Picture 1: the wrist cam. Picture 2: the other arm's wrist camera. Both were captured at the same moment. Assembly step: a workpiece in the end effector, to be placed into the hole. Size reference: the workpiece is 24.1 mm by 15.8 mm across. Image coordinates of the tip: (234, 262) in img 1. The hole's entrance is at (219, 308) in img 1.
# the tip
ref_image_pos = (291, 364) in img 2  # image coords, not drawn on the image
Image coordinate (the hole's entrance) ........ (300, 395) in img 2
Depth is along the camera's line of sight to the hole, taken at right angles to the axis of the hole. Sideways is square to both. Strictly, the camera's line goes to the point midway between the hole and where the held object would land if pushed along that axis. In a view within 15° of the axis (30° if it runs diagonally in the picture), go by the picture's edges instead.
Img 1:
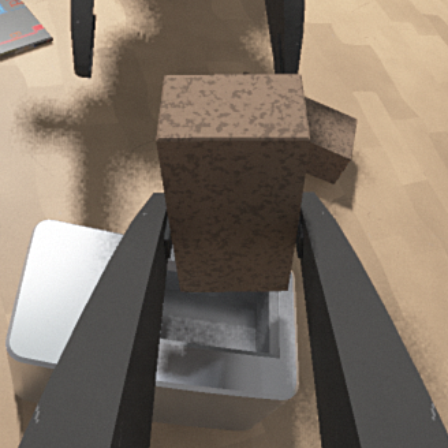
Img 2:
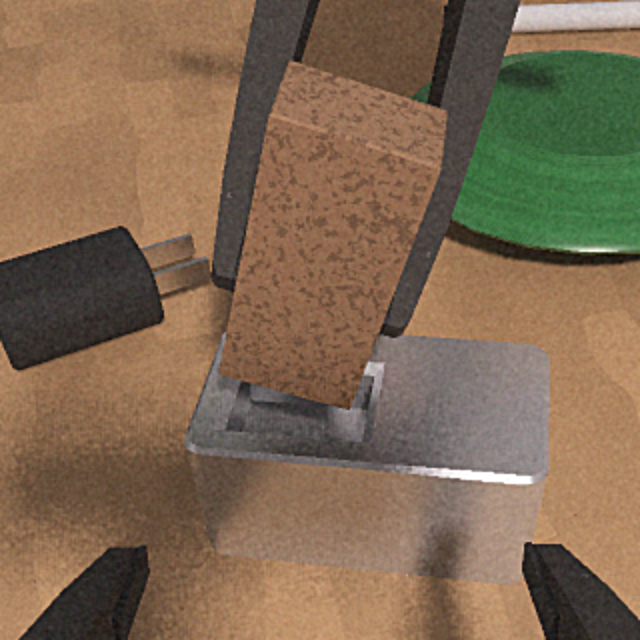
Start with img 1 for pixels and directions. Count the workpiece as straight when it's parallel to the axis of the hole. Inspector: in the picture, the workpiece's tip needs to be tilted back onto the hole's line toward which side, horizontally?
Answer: Left
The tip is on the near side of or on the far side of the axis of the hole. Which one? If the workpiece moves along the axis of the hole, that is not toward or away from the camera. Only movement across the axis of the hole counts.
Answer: Far side
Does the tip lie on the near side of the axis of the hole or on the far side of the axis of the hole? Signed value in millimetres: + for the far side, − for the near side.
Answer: +5.0
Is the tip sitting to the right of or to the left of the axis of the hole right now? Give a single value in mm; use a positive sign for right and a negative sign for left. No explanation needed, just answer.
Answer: -2.7
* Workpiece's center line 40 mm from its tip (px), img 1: (233, 145)
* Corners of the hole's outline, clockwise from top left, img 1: (168, 266), (271, 283), (272, 350), (161, 335)
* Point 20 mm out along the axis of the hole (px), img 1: (243, 269)
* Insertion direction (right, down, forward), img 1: [-0.29, 0.62, 0.73]
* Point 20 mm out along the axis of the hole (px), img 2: (292, 315)
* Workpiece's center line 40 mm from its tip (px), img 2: (345, 173)
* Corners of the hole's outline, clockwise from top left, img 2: (245, 358), (374, 368), (361, 435), (223, 423)
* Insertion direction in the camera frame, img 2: [0.04, 0.64, 0.77]
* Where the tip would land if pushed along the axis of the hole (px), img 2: (296, 415)
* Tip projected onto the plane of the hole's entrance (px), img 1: (219, 288)
